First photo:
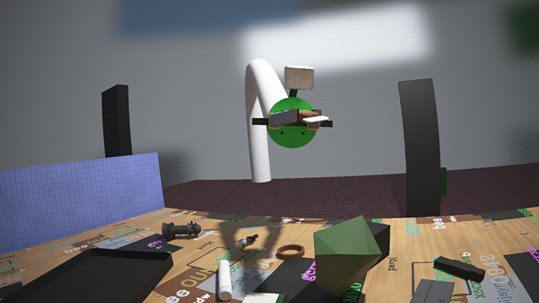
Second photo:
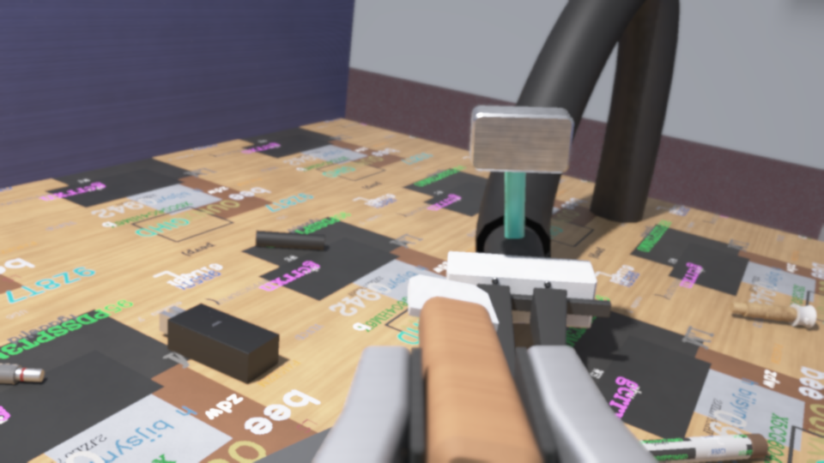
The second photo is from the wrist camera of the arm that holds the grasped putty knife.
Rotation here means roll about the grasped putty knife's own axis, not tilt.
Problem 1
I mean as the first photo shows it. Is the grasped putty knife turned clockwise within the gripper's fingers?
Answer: No
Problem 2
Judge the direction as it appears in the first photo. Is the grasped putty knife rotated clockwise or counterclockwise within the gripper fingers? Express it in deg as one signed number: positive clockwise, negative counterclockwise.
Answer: -11
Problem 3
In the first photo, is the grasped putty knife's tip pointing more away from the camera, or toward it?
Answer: Toward
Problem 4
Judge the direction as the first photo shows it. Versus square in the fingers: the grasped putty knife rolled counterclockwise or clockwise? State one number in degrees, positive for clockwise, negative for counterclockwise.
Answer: -11
